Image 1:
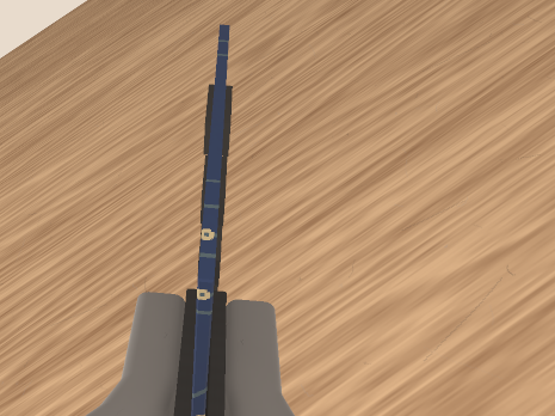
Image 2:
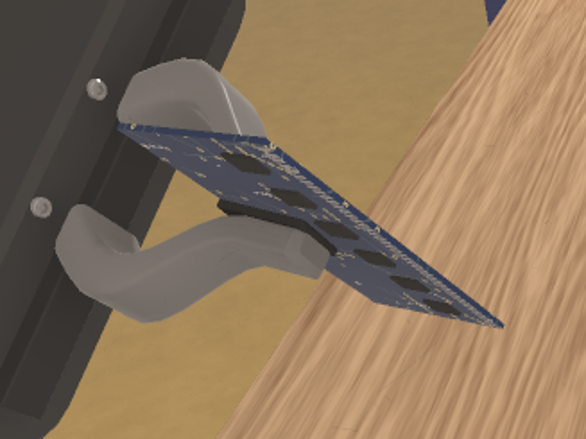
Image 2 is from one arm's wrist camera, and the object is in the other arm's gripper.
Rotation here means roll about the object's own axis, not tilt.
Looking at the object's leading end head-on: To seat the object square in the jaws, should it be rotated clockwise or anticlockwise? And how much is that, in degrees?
0 degrees
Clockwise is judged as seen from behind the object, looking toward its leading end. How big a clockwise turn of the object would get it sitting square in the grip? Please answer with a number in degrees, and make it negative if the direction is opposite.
0
